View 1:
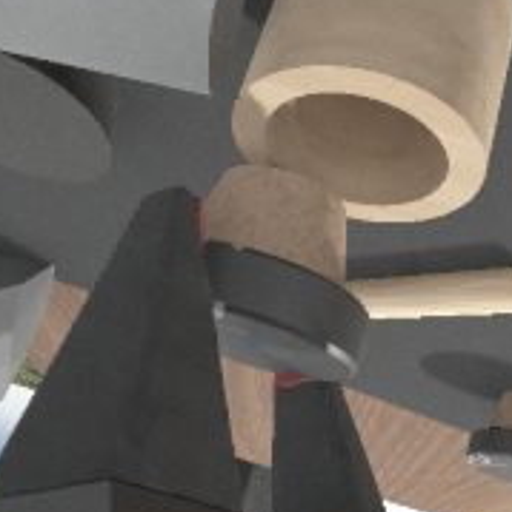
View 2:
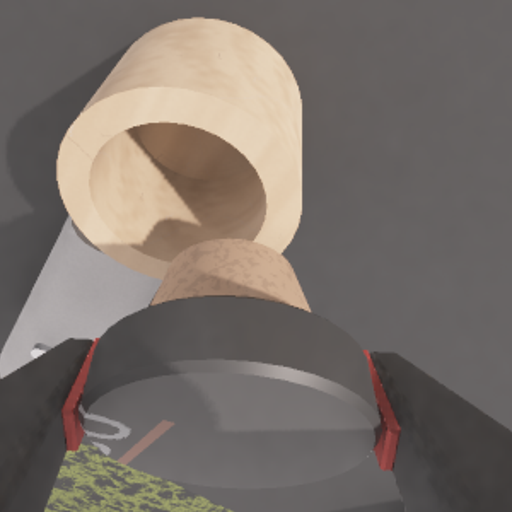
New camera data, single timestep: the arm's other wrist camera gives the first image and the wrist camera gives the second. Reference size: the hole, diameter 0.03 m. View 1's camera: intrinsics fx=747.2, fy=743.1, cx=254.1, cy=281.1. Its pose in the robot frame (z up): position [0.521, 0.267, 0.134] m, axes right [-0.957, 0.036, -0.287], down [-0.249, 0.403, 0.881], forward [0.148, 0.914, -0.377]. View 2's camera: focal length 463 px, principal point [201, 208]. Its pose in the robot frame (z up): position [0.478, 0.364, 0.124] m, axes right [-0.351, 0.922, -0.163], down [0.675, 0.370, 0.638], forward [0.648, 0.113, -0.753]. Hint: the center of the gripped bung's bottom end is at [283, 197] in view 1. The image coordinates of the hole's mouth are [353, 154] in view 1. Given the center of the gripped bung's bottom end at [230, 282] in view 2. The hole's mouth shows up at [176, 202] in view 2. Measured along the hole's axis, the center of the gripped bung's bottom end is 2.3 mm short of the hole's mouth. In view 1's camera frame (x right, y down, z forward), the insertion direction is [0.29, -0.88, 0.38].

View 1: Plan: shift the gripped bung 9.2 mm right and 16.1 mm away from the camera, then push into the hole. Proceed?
Not yet. That move goes the wrong way. Swing the gripped bung's rear end 6 deg toward the camera, pivoting on its leading end. Shift the gripped bung 9.2 mm right and 16.1 mm toward the camera. Then push it straight in.
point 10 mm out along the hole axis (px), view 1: [338, 207]
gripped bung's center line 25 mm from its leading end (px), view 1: [242, 327]
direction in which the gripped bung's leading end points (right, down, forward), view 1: [0.29, -0.92, 0.27]
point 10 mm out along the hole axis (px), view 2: [162, 243]
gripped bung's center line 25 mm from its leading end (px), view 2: [226, 422]
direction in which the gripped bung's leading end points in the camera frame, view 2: [0.07, -0.68, 0.73]
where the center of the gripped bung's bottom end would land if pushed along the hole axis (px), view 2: [231, 272]
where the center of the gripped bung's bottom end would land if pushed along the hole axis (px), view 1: [287, 187]
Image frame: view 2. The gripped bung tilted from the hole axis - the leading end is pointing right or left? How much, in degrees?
left, 6 deg
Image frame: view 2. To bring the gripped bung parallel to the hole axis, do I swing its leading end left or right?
right
